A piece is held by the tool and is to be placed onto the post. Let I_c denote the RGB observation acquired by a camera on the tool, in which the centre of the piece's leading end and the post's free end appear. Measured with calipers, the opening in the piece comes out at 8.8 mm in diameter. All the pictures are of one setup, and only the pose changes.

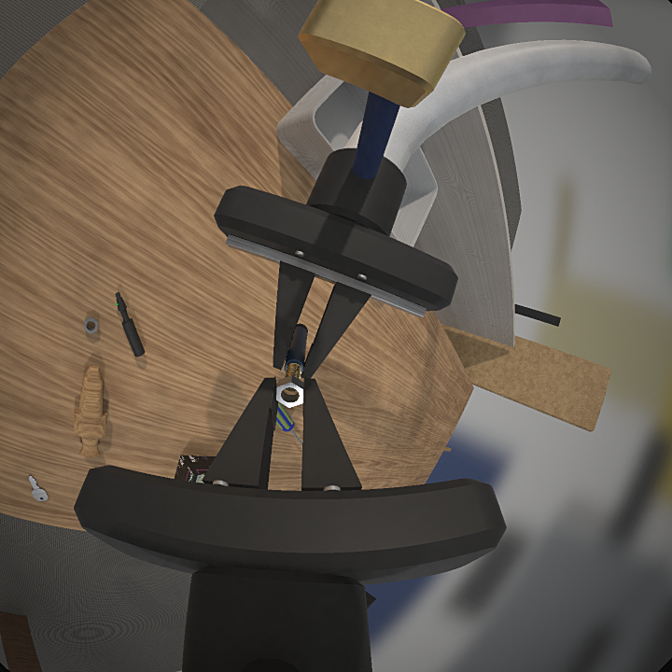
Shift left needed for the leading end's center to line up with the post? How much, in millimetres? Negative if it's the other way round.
0.0
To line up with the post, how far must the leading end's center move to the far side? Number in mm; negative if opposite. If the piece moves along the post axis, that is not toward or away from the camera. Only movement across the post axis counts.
0.0
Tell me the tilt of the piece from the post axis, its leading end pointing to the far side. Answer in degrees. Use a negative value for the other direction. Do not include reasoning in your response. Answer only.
0
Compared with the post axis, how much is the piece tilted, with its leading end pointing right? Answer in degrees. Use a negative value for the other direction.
0

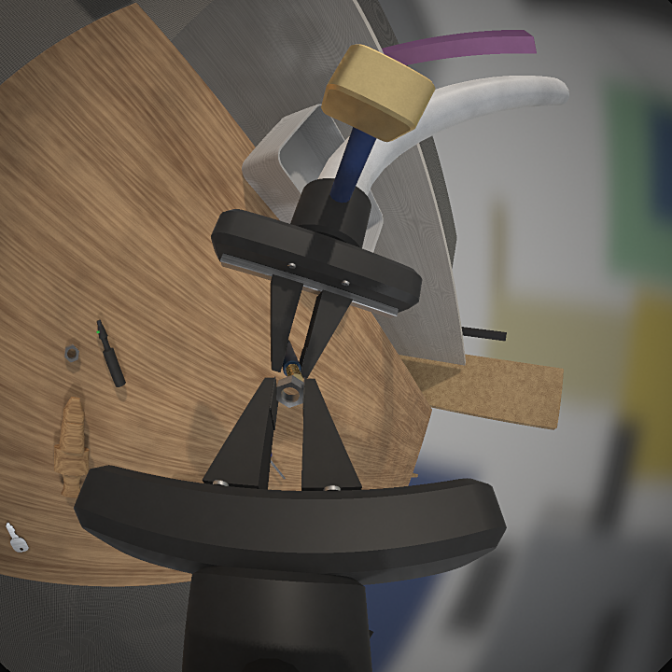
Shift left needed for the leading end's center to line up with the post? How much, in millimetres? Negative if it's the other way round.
-3.5
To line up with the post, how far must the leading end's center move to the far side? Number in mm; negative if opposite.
3.5
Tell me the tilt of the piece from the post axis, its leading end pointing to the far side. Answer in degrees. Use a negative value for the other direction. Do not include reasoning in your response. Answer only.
-6
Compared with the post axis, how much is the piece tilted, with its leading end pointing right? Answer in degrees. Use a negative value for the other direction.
13
